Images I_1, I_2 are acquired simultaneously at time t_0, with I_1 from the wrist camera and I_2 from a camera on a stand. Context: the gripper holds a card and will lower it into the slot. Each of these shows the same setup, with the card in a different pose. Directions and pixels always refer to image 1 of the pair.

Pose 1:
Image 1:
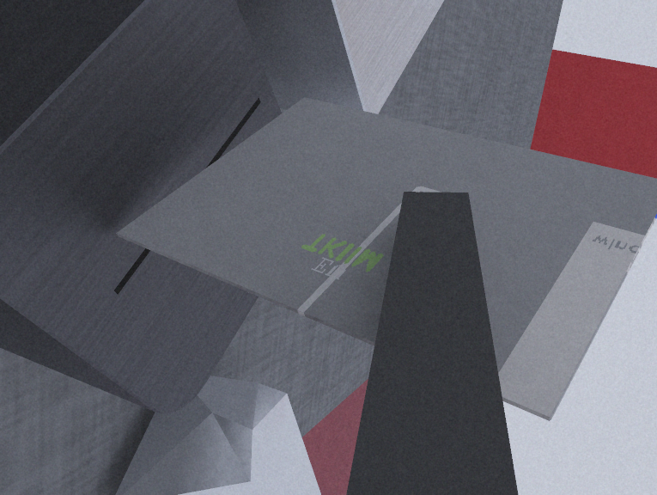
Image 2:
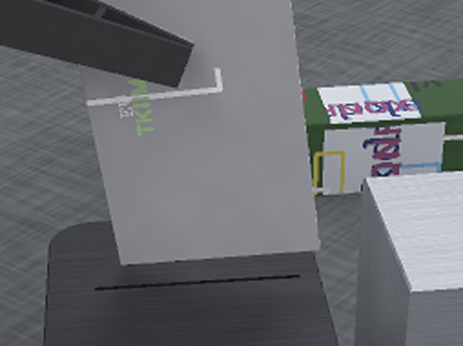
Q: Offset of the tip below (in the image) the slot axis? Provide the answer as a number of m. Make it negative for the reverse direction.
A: -0.007
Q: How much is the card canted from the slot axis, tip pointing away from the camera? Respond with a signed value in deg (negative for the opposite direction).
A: 10

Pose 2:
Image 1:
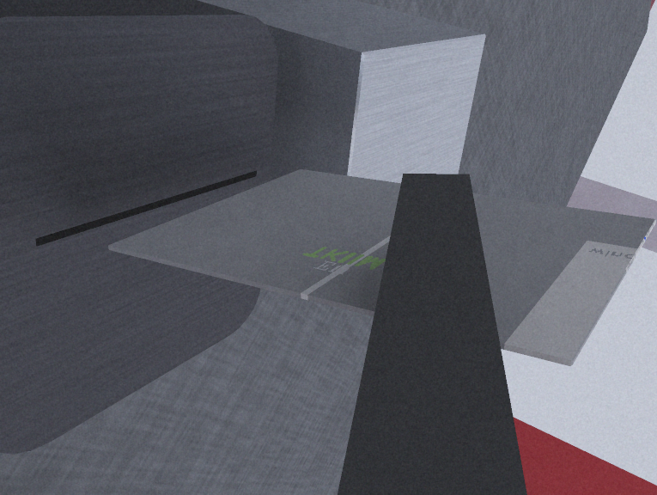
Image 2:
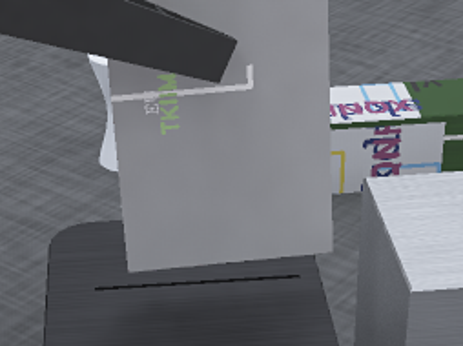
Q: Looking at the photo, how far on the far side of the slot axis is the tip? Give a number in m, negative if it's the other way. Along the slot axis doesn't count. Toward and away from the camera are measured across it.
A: 0.008
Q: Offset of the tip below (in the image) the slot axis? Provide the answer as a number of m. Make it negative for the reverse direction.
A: -0.004
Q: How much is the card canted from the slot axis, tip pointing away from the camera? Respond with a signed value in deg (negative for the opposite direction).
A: 7

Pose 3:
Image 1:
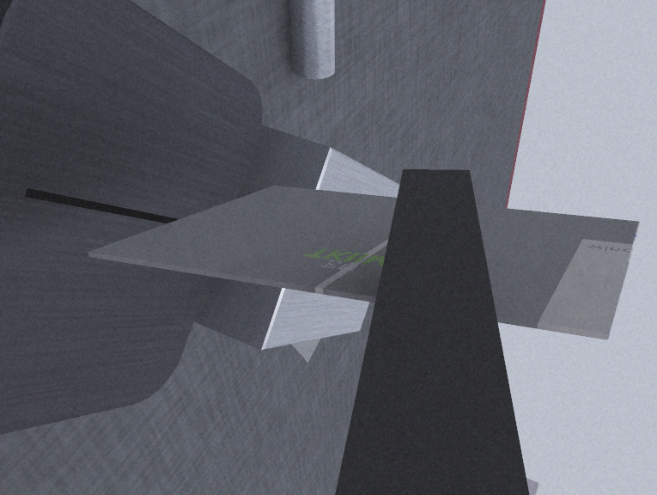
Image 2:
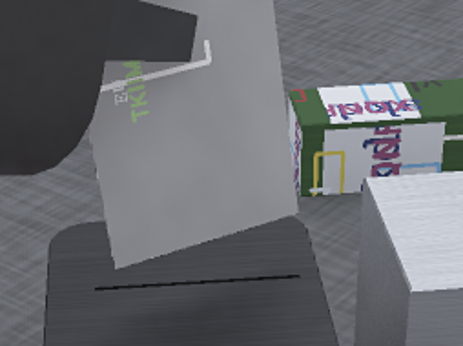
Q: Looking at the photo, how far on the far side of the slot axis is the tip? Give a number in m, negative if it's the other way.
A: 0.003
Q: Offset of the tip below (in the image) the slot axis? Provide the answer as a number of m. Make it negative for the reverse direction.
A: -0.004
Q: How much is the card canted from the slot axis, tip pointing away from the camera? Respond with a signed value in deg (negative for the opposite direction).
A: 7
